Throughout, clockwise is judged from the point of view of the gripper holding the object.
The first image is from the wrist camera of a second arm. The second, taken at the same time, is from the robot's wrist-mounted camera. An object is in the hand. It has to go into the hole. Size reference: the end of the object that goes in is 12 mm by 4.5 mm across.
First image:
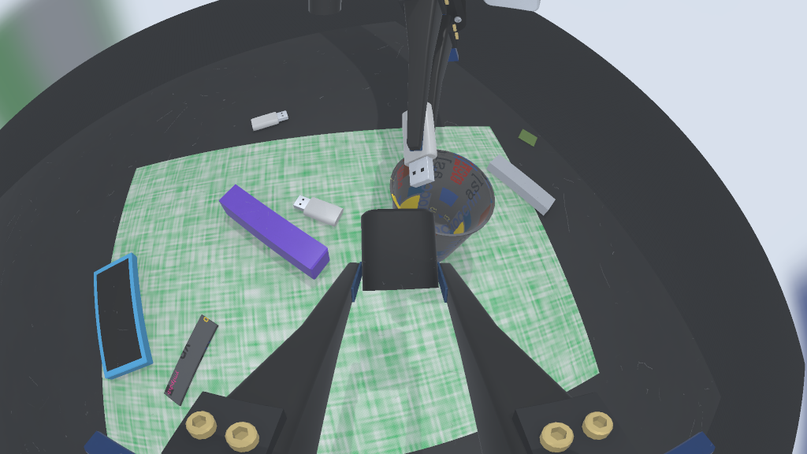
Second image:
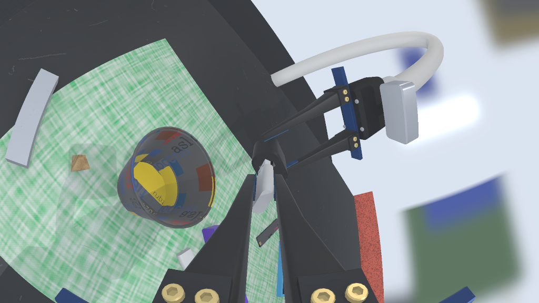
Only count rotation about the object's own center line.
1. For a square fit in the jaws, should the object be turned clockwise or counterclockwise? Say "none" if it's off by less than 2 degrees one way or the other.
counterclockwise
